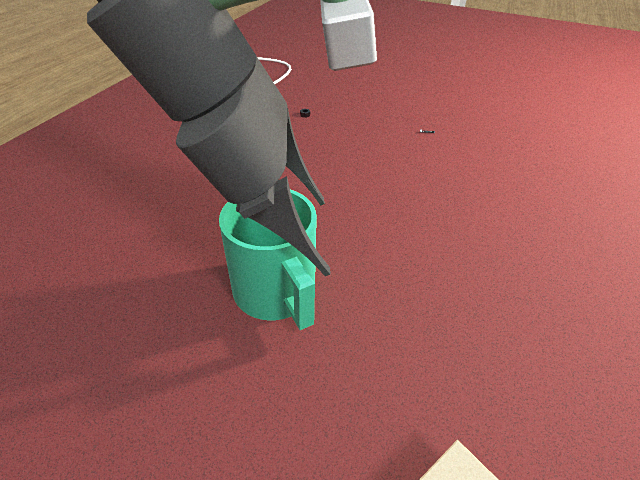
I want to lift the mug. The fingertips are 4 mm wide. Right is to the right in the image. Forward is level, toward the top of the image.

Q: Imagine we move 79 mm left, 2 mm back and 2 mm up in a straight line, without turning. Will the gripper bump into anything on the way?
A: Yes
